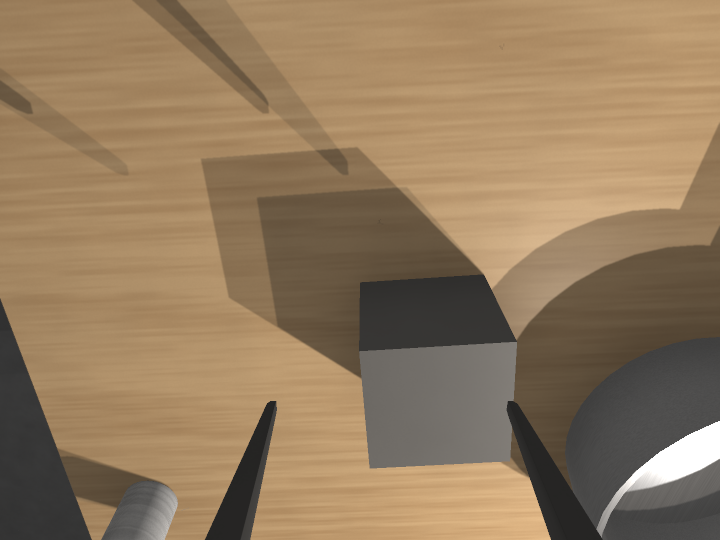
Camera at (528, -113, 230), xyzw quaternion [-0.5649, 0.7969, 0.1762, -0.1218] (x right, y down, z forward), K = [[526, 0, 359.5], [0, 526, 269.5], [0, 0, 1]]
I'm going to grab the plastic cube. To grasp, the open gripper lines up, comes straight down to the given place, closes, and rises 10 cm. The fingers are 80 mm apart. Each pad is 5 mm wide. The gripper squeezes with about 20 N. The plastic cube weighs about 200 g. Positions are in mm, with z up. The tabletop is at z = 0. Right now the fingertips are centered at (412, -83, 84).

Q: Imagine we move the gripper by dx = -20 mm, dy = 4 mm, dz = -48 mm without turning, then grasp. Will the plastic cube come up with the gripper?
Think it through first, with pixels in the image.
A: Open fingertips: (302, 371) and (482, 371)
Their height above the table: 36 mm
Way in: a finger hits the plastic cube at (494, 410).
Answer: No.

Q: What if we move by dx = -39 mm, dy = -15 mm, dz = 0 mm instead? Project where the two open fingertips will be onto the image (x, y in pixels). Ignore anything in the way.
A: (354, 474) and (569, 474)

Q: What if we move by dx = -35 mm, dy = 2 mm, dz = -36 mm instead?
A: (316, 412) and (500, 412)

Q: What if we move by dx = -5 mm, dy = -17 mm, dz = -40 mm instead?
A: (332, 339) and (525, 339)

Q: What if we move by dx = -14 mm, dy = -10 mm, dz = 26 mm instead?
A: (309, 485) and (568, 486)

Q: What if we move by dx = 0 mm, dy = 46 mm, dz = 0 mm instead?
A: (158, 438) and (381, 439)

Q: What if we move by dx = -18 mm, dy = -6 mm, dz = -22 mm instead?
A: (316, 399) and (518, 400)

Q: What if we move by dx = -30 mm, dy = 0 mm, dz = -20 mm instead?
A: (313, 429) and (511, 429)

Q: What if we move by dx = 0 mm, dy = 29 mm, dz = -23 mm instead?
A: (217, 386) and (419, 387)
